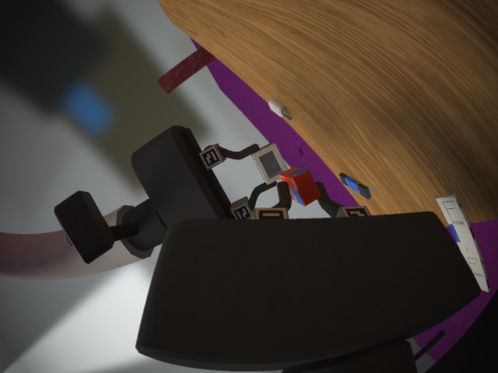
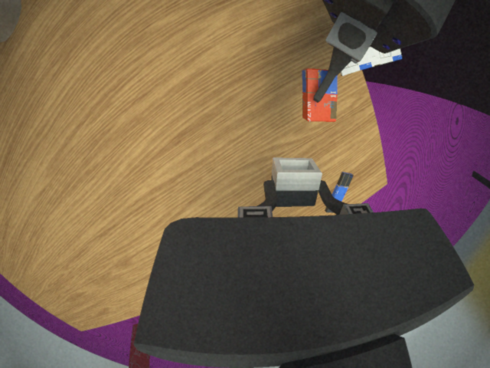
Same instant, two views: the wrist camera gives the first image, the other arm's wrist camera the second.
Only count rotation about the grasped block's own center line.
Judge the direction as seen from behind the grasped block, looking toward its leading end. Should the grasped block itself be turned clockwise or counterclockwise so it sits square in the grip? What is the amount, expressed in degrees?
Clockwise, 28 deg
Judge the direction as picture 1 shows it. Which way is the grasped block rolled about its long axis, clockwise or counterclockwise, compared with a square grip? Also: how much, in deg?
Counterclockwise, 28 deg
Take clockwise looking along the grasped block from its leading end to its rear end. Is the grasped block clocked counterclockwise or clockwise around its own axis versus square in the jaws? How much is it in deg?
Clockwise, 28 deg
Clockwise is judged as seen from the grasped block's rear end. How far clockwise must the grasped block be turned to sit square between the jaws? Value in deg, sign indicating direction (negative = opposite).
+28
